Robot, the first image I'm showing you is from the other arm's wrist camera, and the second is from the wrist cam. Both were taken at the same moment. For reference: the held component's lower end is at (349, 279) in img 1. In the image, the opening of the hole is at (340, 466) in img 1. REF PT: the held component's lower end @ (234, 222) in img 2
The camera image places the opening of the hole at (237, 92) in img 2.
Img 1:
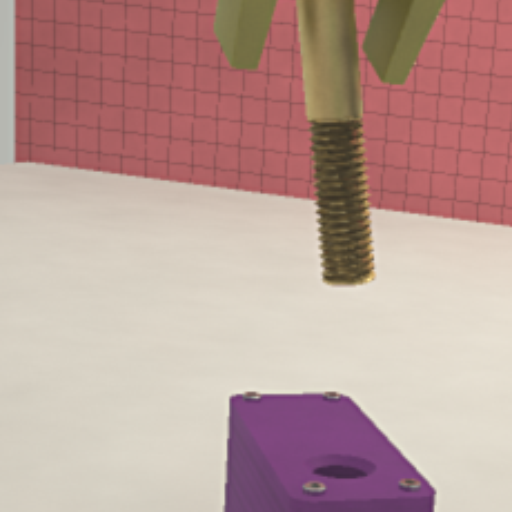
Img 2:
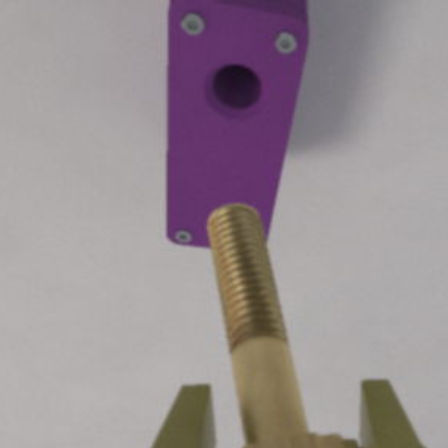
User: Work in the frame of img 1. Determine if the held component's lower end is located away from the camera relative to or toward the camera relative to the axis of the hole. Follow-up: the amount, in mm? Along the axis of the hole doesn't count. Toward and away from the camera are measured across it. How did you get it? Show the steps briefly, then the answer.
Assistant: Img 1: tip at (349, 279), hole at (340, 466)
Img 2: tip at (234, 222), hole at (237, 92)
Let g be the gap along the axis, d the offset away from img 1's camera, and s the offset to the right in img 1
s ≈ -1.1 mm
In img 1 it looks 40.5 mm out along the axis: 0.94 g + 0.33 d = 40.5
In img 2 it looks 26.0 mm out along the axis: 0.57 g + 0.77 d - 0.28 s = 26.0
Solving: g = 42.4 mm, d = 2.0 mm
Final answer: Away, 2.0 mm
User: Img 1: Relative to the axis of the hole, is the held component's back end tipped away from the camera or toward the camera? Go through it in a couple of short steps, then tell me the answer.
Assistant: If it were straight, the held component would be seen about 79° from end-on
It's seen about 75° from end-on
Its back end leans 79 - 75 = 4° toward the camera, so its tip points away from the camera
Final answer: Toward
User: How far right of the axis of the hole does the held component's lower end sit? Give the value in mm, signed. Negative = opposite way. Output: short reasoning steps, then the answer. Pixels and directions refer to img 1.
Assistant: Tip at (349, 279), hole at (340, 466)
Gap along the axis ≈ 42.2 mm
Pushed straight in, it lands at (335, 463)
Its miss has a component of 4.9 px left
Scale that way ≈ 4.5 px/mm
Offset = 4.9 / 4.5 = 1.1 mm
Final answer: -1.1
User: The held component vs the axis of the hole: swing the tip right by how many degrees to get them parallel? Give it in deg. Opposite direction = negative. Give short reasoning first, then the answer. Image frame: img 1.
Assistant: Tip at (349, 279)
50 mm back along its center line: (329, 42)
If it were straight, that would be at (366, 43)
The difference has a component of 37.2 px left
At about 4.96 px/mm, that's 37.2 / 4.96 = 7.5 mm
Its back end leans asin(7.5 / 50) = 9° that way, so its tip points right
Final answer: -9
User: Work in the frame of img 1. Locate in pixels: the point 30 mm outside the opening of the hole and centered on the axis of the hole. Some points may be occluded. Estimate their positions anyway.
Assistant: (349, 336)
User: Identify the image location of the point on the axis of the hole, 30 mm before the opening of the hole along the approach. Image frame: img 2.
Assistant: (234, 175)
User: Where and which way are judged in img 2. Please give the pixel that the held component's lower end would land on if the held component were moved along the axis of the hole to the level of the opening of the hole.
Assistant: (238, 100)
